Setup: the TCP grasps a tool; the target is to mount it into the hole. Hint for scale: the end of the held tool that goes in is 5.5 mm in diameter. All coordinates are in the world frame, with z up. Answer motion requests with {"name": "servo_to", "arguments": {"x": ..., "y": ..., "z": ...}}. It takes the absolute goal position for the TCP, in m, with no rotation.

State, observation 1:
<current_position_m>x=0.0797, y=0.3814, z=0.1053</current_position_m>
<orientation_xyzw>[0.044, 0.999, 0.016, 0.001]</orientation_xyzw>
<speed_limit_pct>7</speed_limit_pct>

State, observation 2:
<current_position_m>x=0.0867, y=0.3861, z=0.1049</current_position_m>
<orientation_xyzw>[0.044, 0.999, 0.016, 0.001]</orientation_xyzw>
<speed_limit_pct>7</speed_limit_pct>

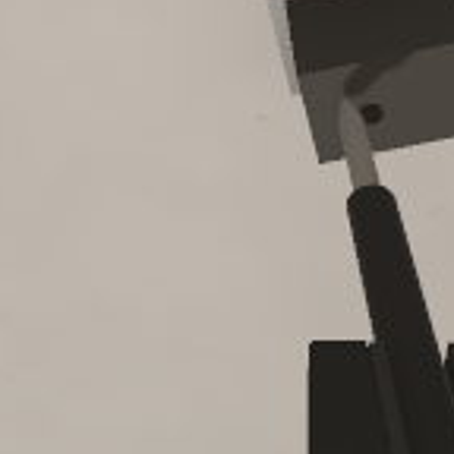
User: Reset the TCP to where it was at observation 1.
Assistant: {"name": "servo_to", "arguments": {"x": 0.0797, "y": 0.3814, "z": 0.1053}}
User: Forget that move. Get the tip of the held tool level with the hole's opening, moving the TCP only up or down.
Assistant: {"name": "servo_to", "arguments": {"x": 0.0867, "y": 0.3861, "z": 0.1047}}
